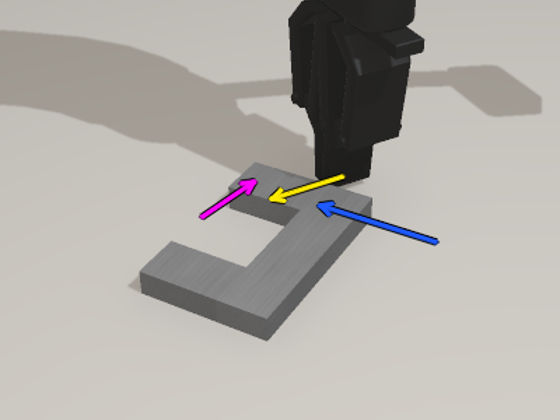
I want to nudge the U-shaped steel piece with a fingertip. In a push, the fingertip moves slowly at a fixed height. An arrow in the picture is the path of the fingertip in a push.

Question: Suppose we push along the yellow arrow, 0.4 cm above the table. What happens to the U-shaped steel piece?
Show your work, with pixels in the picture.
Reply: The push goes from (342, 176) to (271, 198).
In the picture, it goes mostly left.
The center of mass is at (270, 247).
The push's line passes above the center of mass.
Pushing left, above the center of mass, turns it counterclockwise.
Answer: It slides, and turns counterclockwise by about 20° (seen from above).
